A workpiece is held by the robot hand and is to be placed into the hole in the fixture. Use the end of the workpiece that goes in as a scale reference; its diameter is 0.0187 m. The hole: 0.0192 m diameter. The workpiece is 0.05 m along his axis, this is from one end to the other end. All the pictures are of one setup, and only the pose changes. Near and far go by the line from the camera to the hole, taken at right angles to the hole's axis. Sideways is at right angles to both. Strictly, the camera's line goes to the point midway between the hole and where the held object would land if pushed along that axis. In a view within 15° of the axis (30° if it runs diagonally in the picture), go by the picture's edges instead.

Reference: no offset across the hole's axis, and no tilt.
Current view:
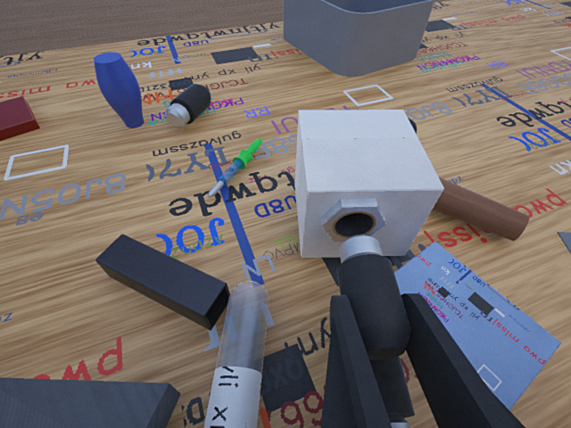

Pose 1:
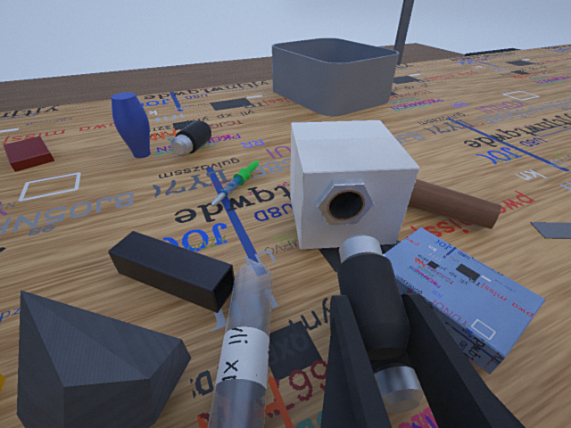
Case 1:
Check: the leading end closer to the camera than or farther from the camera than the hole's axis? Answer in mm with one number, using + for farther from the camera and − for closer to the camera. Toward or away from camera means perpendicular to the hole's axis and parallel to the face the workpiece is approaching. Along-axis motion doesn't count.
-2

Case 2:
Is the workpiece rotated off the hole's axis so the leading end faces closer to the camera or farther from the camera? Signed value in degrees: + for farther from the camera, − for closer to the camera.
-9

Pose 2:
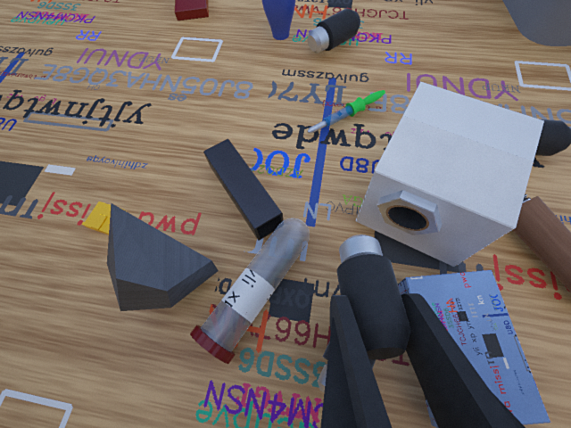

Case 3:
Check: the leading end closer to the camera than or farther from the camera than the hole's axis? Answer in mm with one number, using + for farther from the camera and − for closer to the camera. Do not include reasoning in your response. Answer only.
-6

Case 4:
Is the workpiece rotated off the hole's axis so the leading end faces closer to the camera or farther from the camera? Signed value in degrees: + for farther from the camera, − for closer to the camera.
14

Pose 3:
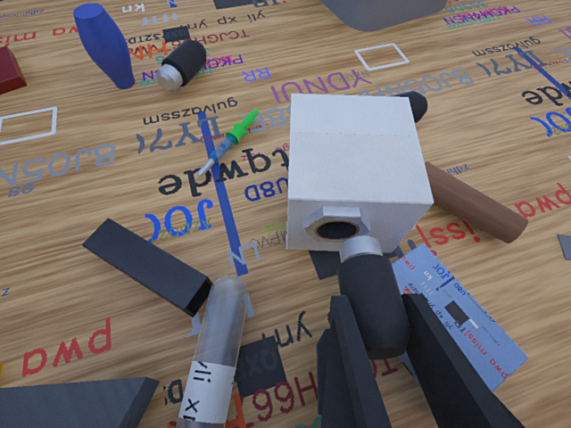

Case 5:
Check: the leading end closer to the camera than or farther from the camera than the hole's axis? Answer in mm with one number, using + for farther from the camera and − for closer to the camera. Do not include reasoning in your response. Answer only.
2

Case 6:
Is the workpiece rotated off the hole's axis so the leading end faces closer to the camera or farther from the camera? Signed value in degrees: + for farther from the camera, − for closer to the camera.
10

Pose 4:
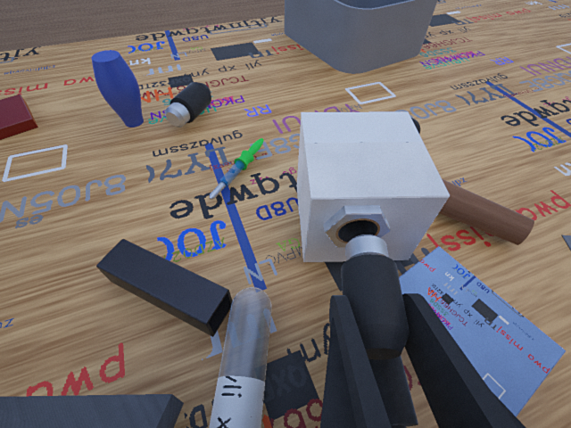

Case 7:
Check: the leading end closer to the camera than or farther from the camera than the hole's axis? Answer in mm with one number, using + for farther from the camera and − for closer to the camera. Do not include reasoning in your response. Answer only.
-1

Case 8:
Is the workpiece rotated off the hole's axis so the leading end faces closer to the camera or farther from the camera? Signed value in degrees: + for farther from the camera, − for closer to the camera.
2
